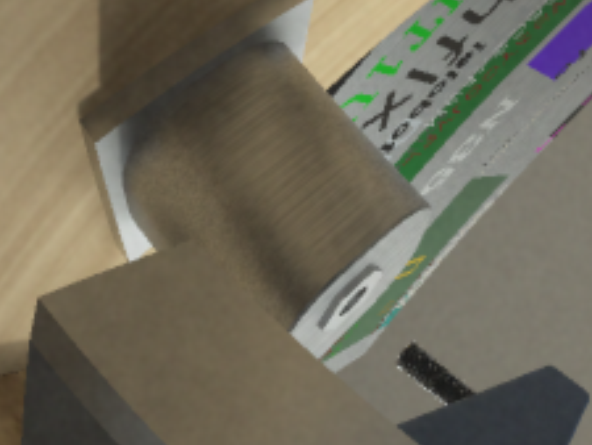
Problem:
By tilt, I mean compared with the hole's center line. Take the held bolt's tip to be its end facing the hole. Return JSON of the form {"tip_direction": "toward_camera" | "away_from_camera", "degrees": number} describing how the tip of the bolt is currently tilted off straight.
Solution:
{"tip_direction": "away_from_camera", "degrees": 9}
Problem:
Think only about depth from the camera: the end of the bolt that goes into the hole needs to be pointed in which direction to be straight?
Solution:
Toward the camera
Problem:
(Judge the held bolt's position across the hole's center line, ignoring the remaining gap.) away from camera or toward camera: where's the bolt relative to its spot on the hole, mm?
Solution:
toward camera, 3 mm
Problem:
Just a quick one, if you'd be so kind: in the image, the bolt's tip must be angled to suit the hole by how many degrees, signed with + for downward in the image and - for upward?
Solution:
-5°
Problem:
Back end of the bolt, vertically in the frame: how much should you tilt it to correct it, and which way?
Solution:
5°, down
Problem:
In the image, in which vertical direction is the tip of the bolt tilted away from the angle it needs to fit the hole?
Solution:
Down
